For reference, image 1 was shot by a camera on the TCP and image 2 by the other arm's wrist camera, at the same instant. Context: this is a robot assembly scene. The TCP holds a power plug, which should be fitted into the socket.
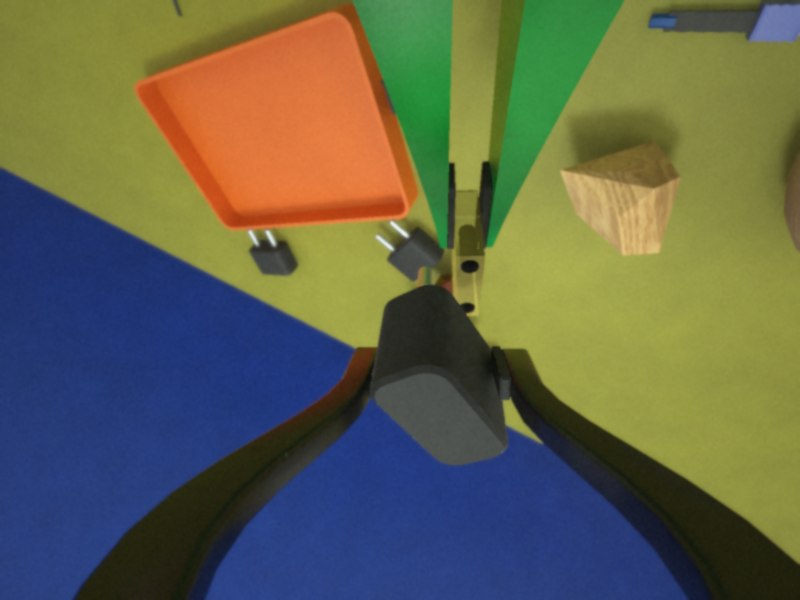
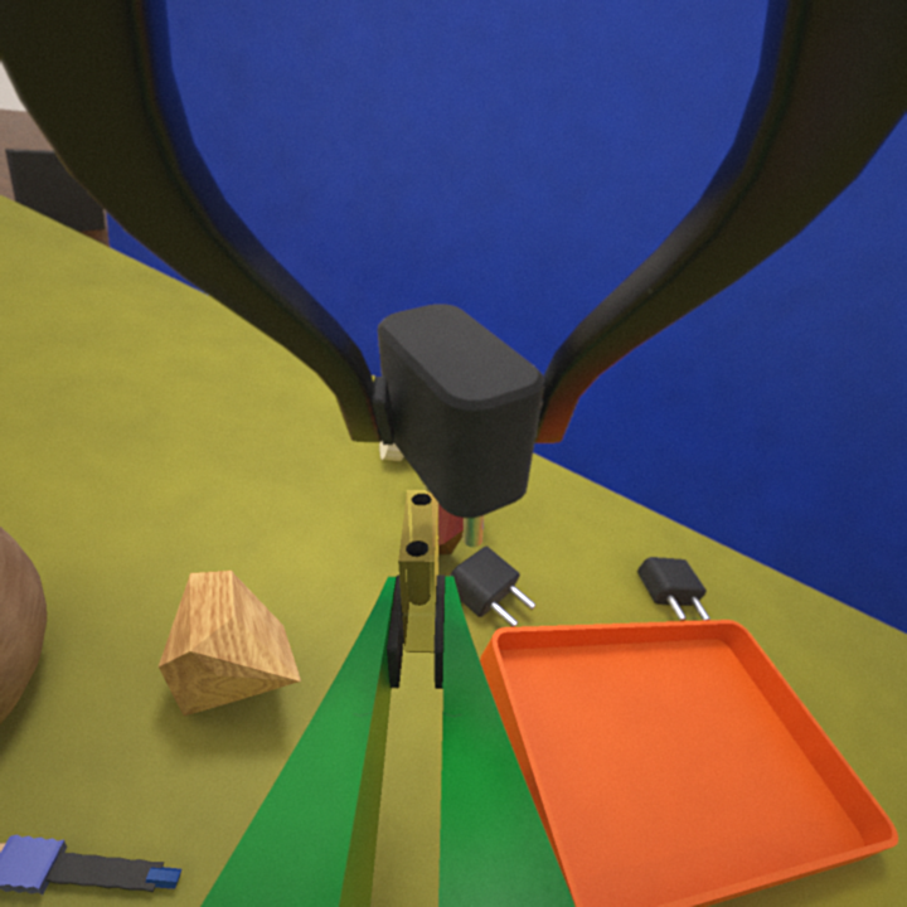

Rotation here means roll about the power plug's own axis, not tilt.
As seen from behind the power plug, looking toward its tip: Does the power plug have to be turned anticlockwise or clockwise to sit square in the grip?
Clockwise
